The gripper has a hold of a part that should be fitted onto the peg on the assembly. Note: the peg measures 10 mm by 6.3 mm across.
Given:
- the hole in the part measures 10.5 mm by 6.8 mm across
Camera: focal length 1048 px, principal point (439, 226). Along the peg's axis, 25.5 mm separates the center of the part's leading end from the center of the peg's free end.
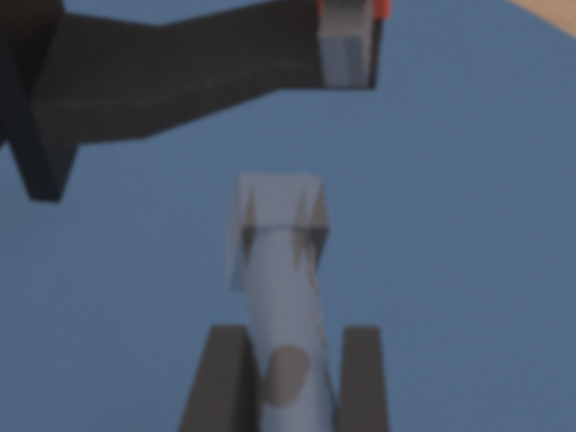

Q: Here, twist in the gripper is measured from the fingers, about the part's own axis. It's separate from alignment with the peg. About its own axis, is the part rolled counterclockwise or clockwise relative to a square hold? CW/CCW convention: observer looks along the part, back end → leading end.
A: Clockwise

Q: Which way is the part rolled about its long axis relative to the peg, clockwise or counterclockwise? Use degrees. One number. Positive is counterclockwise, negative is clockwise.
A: -16

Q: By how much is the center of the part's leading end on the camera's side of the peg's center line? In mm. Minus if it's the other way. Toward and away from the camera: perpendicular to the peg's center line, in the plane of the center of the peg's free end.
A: -4

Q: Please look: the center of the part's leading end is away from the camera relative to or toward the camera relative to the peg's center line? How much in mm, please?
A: Away, 4 mm

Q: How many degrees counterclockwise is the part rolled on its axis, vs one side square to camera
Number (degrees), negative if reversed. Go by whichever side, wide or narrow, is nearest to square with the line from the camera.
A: -13

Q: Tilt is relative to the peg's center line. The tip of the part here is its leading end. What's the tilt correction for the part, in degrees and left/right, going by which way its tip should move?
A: 12° right
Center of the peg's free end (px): (343, 62)
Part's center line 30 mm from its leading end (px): (295, 408)
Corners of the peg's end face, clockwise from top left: (318, 36), (362, 37), (367, 86), (325, 86)
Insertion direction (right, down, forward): [0.02, -0.80, 0.60]
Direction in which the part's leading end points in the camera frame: [-0.18, -0.80, 0.56]
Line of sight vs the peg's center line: 45 deg
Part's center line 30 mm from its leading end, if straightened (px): (243, 409)
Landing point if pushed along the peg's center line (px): (291, 72)
